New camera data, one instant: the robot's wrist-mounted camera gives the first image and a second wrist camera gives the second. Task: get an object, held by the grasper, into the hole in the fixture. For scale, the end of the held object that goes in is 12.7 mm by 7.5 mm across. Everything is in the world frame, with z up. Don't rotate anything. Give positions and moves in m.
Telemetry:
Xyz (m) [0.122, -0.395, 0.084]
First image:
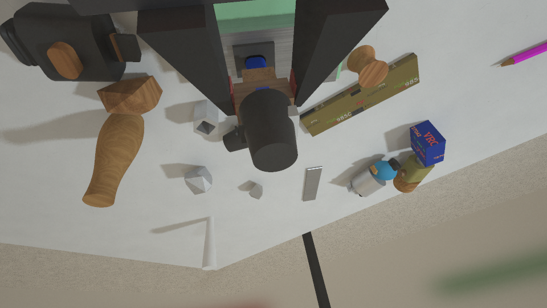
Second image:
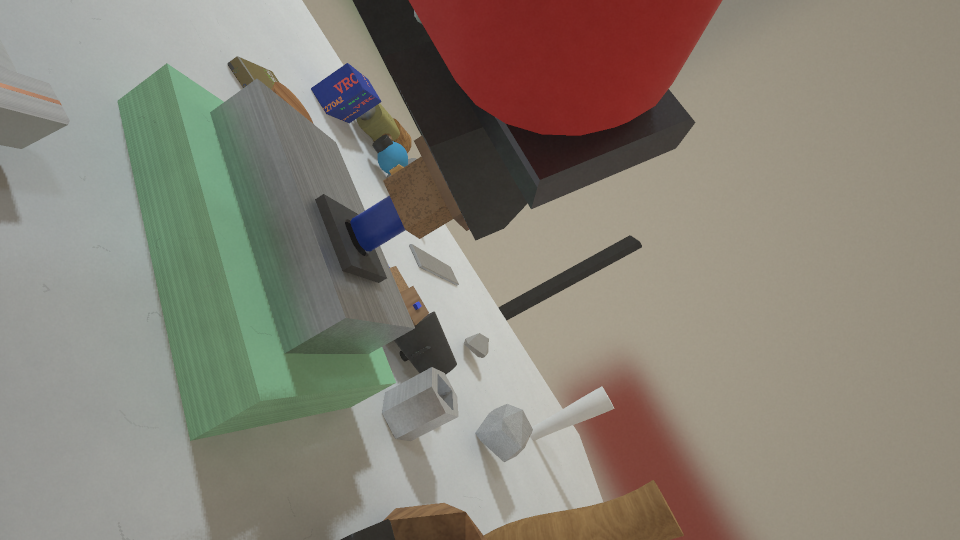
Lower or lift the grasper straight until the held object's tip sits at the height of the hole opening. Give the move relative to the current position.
[0.000, 0.000, -0.001]
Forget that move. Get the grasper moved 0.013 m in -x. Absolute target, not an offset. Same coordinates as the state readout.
[0.109, -0.395, 0.084]
